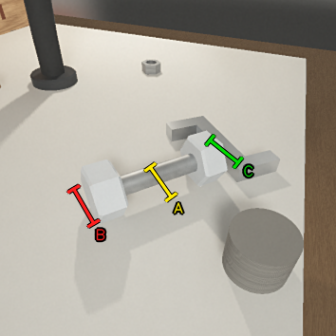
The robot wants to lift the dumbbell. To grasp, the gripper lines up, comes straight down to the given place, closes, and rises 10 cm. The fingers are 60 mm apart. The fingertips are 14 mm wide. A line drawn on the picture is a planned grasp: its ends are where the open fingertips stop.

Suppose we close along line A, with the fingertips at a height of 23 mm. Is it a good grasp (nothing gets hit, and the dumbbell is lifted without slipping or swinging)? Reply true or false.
true
